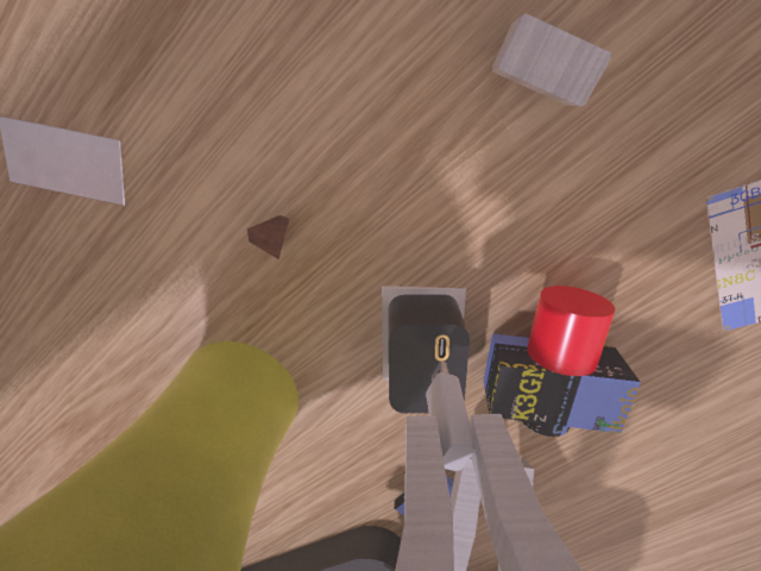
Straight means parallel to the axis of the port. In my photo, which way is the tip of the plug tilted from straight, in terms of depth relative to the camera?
Toward the camera
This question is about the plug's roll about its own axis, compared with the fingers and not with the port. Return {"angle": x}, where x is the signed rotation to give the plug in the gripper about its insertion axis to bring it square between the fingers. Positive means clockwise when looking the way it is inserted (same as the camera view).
{"angle": -22}
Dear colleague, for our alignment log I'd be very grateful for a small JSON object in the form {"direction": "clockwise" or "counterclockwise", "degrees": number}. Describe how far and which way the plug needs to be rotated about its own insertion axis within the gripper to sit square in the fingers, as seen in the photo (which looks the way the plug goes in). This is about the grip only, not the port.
{"direction": "counterclockwise", "degrees": 22}
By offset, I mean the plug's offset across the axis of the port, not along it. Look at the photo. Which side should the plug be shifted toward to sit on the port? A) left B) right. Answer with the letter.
B
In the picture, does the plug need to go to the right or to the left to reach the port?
It needs to go to the right.
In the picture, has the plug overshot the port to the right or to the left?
It has overshot to the left.
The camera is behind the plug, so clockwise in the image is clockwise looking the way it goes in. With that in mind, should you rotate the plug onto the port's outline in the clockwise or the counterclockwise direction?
Rotate it in the counterclockwise direction.
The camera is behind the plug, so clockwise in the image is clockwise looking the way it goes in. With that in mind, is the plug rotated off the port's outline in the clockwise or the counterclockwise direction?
It's rotated off in the clockwise direction.
